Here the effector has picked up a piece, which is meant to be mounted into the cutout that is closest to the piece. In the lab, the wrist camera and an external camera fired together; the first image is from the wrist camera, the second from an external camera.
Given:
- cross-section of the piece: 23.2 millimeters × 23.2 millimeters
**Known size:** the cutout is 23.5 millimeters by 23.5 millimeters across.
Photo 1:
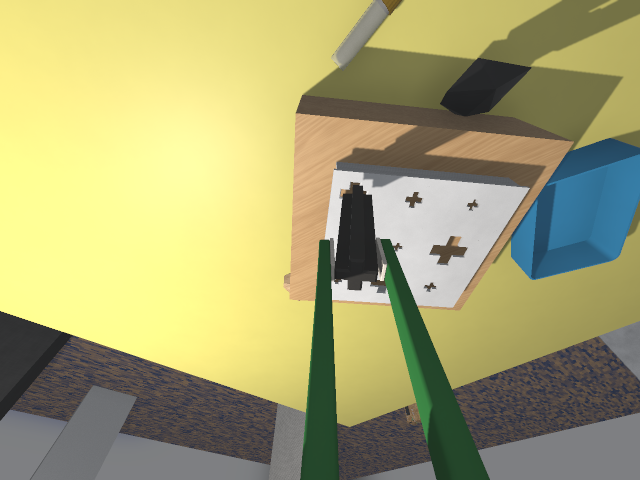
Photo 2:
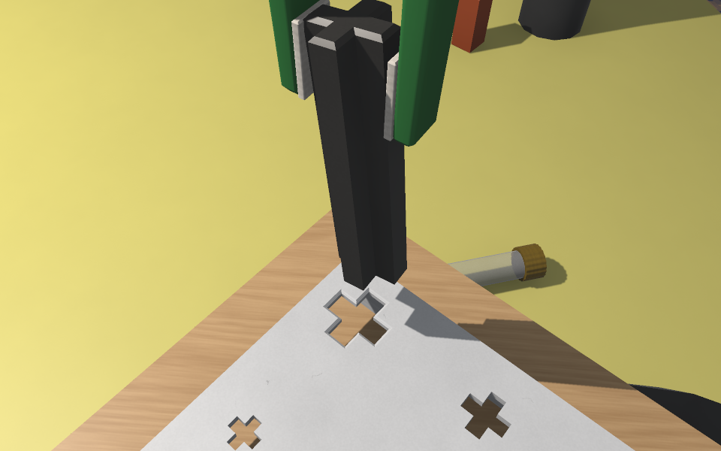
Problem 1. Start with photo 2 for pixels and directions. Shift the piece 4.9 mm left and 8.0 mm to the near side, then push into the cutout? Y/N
No. Swing the piece's tail end 5 degrees right and 5 degrees to the near side, pivoting on its tip. Twist it 6 degrees clockwise, as seen from its tail end. Then make that move, and slide it straight in.
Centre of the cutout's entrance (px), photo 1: (353, 194)
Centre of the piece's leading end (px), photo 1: (356, 197)
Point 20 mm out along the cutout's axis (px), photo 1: (356, 205)
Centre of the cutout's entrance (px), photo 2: (357, 316)
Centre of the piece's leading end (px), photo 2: (372, 265)
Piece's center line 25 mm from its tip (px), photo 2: (368, 216)
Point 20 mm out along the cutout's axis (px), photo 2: (357, 288)
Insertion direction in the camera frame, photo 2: [-0.01, 0.62, 0.79]
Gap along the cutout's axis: 22.8 mm
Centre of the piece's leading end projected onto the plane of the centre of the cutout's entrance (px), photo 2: (371, 298)
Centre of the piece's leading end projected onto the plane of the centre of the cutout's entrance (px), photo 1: (354, 185)

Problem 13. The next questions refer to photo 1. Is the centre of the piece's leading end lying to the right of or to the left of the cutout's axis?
Right

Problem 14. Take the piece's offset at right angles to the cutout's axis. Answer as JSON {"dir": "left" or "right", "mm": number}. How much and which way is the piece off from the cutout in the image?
{"dir": "right", "mm": 2.2}
